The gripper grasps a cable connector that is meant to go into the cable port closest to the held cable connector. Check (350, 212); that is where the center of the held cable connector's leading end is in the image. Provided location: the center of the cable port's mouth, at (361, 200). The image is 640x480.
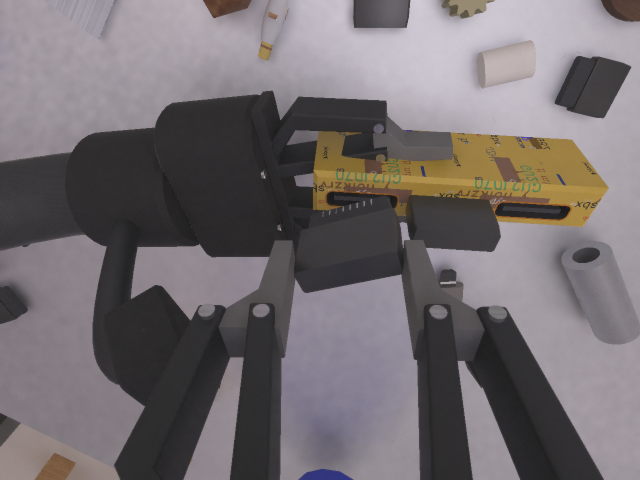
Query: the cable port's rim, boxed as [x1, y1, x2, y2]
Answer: [326, 191, 397, 208]
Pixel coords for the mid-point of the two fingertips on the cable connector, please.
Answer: (348, 256)
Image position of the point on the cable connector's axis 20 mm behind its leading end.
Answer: (348, 245)
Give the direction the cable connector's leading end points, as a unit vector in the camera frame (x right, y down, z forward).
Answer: [0.09, -0.64, 0.76]
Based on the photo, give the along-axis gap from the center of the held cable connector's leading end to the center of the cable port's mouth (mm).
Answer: 26
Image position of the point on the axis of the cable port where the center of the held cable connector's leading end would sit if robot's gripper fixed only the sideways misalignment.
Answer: (362, 239)
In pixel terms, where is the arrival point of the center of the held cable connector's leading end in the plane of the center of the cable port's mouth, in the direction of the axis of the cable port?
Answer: (350, 174)
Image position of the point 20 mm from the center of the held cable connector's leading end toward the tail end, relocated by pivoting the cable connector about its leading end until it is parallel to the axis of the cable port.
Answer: (349, 248)
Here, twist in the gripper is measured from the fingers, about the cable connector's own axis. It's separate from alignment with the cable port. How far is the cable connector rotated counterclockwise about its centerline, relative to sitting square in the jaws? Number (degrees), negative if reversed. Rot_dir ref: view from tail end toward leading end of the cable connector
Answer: 18
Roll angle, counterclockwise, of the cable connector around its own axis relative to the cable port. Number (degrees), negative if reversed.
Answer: 23
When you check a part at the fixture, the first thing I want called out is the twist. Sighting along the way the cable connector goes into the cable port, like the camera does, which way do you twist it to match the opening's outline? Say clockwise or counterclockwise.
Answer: clockwise
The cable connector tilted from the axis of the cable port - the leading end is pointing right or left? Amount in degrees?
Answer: 1° right
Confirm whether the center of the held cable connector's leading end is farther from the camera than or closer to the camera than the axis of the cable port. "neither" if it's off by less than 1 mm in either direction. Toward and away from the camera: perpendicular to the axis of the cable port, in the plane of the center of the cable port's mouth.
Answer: Closer
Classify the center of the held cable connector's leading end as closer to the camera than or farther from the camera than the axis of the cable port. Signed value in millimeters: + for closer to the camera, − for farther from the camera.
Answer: 15
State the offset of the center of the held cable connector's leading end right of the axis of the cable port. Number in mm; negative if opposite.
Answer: -5
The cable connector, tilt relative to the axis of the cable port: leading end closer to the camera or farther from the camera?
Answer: Farther
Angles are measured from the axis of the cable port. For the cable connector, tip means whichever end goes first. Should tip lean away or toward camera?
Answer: toward
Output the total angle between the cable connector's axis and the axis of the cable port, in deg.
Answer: 4
